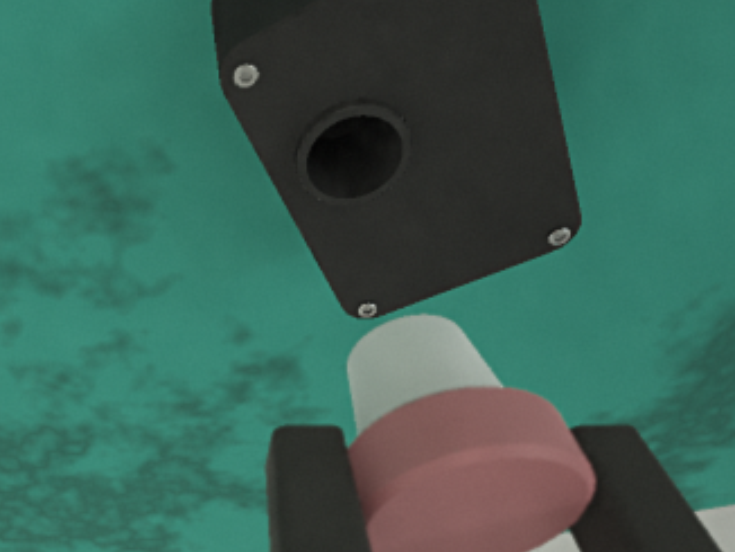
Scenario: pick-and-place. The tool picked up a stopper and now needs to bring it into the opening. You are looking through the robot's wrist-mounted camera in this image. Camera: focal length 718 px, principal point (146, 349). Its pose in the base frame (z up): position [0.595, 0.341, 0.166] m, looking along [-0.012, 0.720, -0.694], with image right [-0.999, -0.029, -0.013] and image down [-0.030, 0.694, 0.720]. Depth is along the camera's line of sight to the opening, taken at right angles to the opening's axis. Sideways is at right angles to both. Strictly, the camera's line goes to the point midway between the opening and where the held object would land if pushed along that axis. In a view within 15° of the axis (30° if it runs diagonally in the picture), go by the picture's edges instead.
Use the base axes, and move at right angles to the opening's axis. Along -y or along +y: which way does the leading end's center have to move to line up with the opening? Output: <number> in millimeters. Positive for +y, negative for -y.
6
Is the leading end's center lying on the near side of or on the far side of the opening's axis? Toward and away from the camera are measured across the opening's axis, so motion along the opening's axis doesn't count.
near side
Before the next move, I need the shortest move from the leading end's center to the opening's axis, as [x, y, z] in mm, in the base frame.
[-5.7, 5.7, 0.0]
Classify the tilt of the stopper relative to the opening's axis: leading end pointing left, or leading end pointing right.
left
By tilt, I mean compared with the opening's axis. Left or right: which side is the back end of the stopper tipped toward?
Right
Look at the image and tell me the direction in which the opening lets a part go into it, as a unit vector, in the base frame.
[0.00, 0.00, -1.00]
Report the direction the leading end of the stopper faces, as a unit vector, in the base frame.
[0.06, 0.01, -1.00]
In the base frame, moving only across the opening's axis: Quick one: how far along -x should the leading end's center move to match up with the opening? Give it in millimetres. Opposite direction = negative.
6
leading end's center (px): (405, 357)
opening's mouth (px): (354, 159)
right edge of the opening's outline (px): (401, 140)
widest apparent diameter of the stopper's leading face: 121 px
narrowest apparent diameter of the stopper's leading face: 73 px
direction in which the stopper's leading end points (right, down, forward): [-0.05, -0.71, 0.70]
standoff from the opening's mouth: 61 mm
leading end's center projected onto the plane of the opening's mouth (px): (332, 132)
